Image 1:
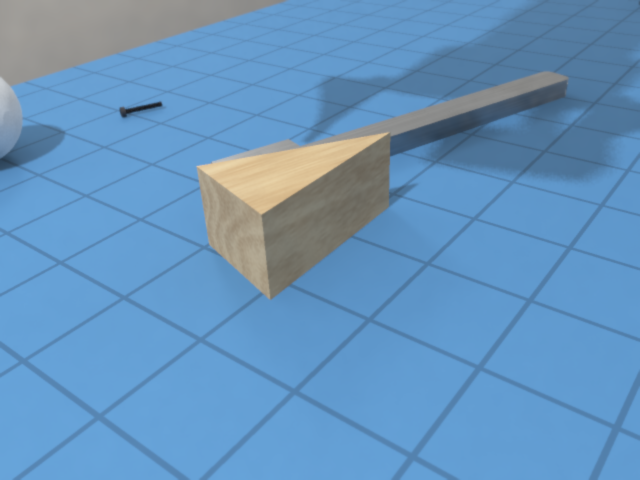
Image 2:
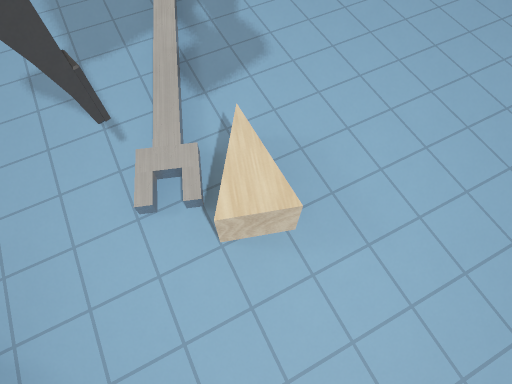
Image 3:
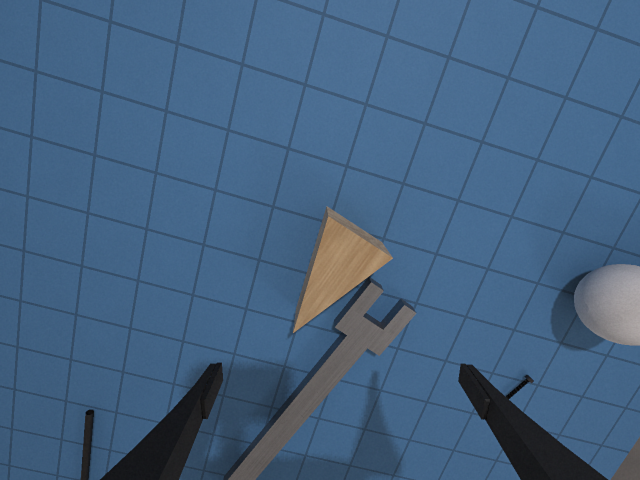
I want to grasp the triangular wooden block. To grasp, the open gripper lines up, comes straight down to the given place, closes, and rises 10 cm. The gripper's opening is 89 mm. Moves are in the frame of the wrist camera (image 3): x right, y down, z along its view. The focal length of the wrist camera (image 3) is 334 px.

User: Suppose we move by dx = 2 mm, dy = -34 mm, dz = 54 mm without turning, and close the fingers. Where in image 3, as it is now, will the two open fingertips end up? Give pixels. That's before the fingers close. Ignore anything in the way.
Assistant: (255, 268) and (420, 269)

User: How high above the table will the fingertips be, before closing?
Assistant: 34 mm

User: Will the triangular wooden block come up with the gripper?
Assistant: No.

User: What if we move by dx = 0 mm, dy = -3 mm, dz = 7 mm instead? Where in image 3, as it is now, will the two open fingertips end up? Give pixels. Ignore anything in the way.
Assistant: (228, 355) and (451, 356)

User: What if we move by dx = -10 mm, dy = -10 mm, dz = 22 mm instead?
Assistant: (215, 329) and (416, 330)

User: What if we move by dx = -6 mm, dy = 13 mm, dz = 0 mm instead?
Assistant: (207, 405) and (443, 406)

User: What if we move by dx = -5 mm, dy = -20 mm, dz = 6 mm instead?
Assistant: (214, 314) and (440, 315)

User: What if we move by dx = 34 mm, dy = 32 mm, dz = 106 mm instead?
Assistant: (317, 357) and (445, 357)

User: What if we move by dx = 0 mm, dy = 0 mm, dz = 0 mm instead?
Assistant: (222, 370) and (458, 371)

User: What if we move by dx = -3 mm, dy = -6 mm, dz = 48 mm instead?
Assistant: (244, 323) and (415, 324)
